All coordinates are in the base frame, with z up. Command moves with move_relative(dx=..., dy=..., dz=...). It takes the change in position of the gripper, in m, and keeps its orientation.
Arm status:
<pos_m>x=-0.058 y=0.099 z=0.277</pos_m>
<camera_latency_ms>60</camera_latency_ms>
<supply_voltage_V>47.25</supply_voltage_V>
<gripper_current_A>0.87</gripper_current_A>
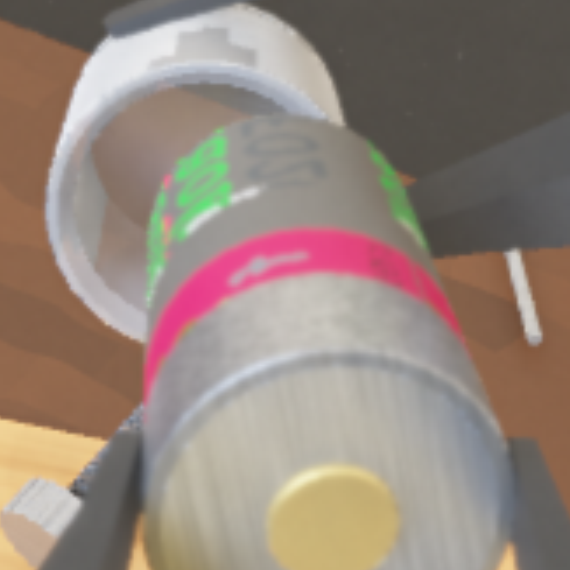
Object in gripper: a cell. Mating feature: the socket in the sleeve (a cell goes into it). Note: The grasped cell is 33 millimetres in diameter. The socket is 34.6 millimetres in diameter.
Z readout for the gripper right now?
0.277
